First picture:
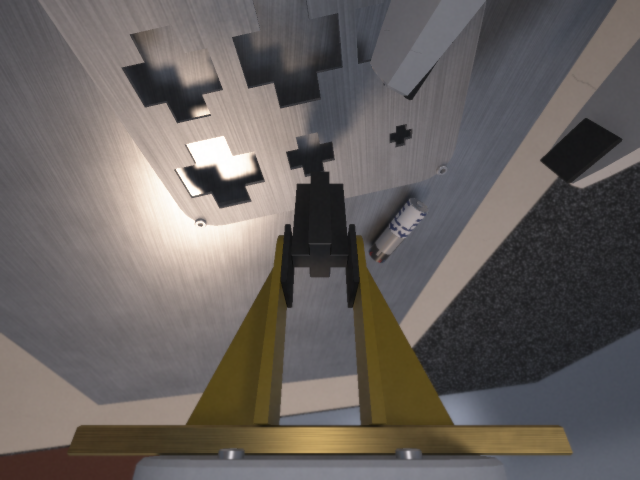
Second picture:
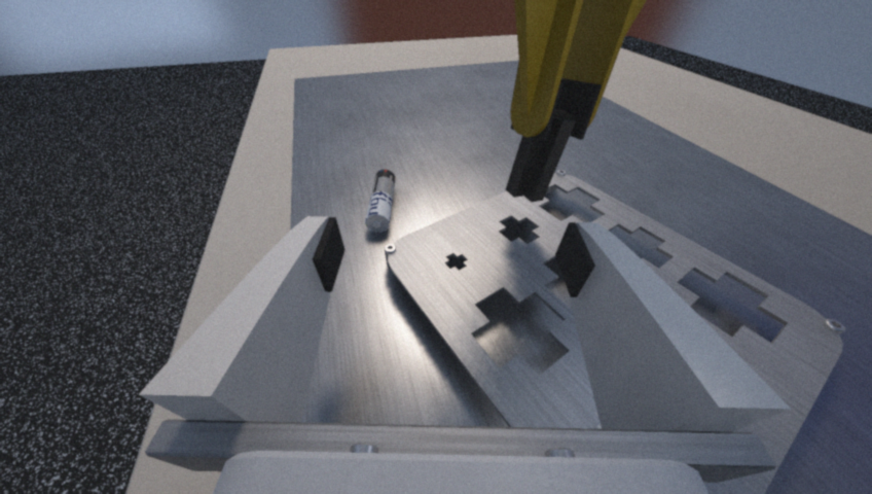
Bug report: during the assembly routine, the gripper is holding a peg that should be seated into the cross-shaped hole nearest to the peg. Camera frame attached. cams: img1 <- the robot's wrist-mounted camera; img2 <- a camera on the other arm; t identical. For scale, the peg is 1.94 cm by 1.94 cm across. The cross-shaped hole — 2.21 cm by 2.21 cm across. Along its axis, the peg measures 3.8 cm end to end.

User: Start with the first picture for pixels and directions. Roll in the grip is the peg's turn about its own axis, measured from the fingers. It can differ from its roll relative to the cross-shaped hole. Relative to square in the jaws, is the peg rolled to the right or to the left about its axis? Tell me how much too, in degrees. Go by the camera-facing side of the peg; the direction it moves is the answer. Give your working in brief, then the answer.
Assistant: Across its leading end, its midline runs from [298, 189] to [341, 189]
Square in the fingers, that would run from [298, 189] to [341, 189]
So it's rolled about 0°
Answer: 0°
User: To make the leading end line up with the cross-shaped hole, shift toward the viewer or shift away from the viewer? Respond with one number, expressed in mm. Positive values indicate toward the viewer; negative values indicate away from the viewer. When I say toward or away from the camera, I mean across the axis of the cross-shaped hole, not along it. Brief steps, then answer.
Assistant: The first picture: leading end at [320, 189], cross-shaped hole at [311, 156]
The second picture: leading end at [524, 192], cross-shaped hole at [518, 228]
Let g be the gap along the axis, d the offset away from the first picture's camera, and s the offset to the right in the first picture
s ≈ 0.2 mm
In the first picture it looks 14.4 mm out along the axis: 0.53 g + 0.85 d = 14.4
In the second picture it looks 18.6 mm out along the axis: 0.77 g + 0.35 d - 0.54 s = 18.6
Solving: g = 23.2 mm, d = 2.5 mm
Answer: 2.5
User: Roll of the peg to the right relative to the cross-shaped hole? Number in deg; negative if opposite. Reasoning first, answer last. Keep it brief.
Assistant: Across its leading end, its midline runs from [298, 189] to [341, 189]
Matched to the cross-shaped hole, that would run from [298, 192] to [341, 187]
So it's rolled about 9° to the right
Answer: 9
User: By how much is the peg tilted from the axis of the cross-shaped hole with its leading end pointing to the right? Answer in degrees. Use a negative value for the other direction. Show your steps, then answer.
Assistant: Leading end at [320, 189]
30 mm back along its center line: [320, 243]
If it were straight, that would be at [332, 240]
The difference has a component of 13.2 px to the left
At about 2.77 px/mm, that's 13.2 / 2.77 = 4.8 mm
Its rear end leans asin(4.8 / 30) = 9° that way, so its leading end points to the right
Answer: 9
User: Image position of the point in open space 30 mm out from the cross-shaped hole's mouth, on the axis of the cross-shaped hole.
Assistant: [320, 195]
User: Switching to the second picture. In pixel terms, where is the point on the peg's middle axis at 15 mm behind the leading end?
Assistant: [534, 164]
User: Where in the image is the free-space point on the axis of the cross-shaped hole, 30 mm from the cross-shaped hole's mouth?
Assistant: [531, 182]
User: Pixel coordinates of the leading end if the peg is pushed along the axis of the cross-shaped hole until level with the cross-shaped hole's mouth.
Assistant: [515, 226]
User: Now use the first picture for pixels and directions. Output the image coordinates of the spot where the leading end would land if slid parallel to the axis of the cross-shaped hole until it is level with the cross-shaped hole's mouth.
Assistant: [312, 160]
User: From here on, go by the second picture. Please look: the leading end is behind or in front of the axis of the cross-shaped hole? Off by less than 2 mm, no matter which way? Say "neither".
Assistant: neither
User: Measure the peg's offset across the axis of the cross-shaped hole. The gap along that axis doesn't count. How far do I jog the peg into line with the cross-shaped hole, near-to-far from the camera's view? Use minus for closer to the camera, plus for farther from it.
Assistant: -1.2 mm
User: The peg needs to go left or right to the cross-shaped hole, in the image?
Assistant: Right
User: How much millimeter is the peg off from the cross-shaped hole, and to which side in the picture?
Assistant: 2.1 mm to the left
